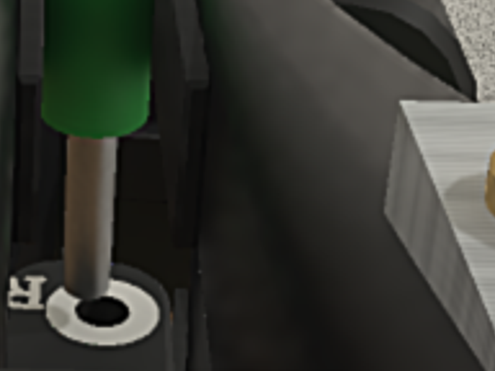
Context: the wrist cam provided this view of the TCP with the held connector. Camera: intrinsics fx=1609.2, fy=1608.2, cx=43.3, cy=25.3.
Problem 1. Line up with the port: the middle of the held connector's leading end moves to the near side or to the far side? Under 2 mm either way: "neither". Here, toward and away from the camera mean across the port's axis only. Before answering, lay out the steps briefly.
Tip at [85, 290], port at [102, 311]
Gap along the axis ≈ 2.5 mm
Pushed straight in, it lands at [84, 315]
Its miss has a component of 5.3 px to the near side
Scale that way ≈ 6.78 px/mm
Offset = 5.3 / 6.78 = 0.8 mm
Answer: neither
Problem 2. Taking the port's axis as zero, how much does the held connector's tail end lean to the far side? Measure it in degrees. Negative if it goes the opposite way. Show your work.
If it were straight, the held connector would be seen about 56° from end-on
It's seen about 53° from end-on
Its tail end leans 56 - 53 = 3° to the near side, so its tip points to the far side
Answer: -3
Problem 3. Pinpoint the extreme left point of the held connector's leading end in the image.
[69, 290]
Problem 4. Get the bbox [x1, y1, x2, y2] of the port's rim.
[74, 295, 129, 327]
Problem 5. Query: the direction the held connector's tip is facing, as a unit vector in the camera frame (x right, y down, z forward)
[-0.02, 0.88, 0.47]
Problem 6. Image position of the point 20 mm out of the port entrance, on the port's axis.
[113, 107]
